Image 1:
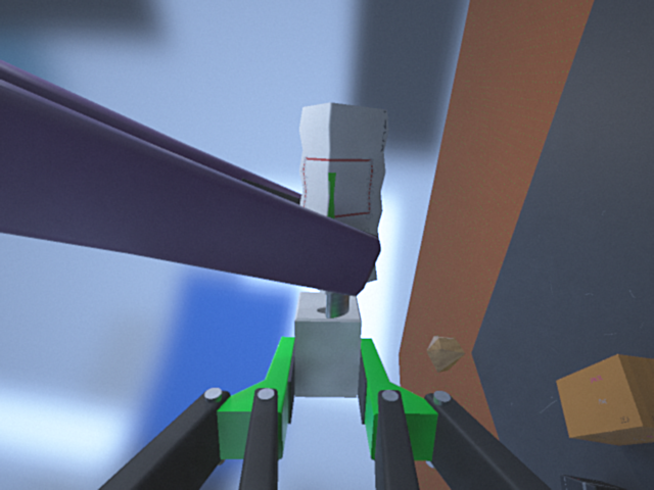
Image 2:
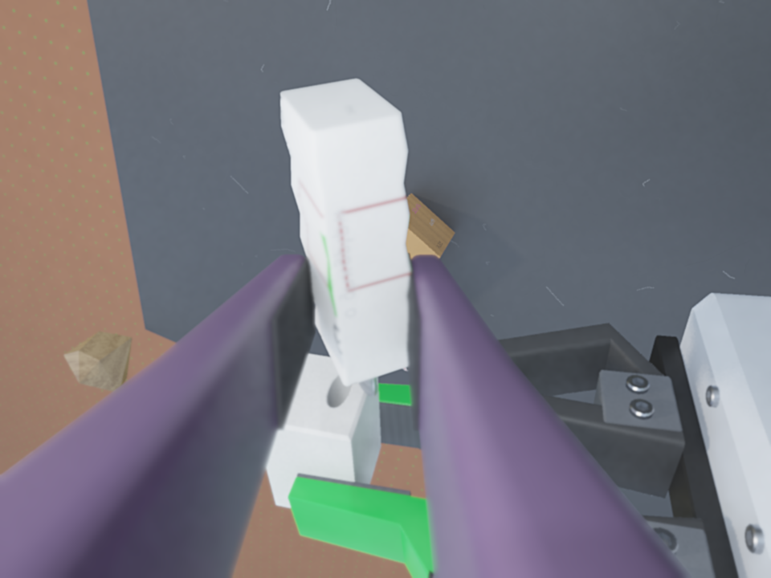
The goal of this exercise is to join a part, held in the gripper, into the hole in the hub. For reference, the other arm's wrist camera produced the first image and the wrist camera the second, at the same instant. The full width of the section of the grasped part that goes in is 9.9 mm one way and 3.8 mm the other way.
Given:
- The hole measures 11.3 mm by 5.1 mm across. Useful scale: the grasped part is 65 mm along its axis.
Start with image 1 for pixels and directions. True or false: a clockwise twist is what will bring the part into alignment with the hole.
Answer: True
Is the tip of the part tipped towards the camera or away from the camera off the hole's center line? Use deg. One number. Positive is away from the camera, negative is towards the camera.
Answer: -2
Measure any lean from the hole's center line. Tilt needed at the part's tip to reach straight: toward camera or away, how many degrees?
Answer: Away, 2°
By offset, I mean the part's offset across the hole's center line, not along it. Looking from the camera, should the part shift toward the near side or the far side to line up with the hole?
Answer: Far side
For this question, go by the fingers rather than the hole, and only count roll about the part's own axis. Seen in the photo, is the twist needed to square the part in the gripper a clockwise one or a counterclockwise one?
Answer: It's a clockwise twist.
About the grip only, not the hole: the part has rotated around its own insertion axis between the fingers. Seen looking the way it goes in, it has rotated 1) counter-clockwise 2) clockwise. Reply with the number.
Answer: 1
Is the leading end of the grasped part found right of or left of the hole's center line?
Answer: Right
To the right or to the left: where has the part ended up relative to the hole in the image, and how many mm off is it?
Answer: To the right, 1.9 mm
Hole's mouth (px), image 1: (332, 310)
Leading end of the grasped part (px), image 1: (337, 314)
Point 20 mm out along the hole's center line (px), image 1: (334, 258)
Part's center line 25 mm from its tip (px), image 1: (340, 244)
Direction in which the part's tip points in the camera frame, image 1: [-0.02, 0.96, 0.29]
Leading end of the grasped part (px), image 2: (366, 382)
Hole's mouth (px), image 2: (339, 389)
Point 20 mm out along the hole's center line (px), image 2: (332, 325)
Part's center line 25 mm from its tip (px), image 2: (357, 298)
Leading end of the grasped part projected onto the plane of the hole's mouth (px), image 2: (367, 388)
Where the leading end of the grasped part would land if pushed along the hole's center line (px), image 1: (337, 319)
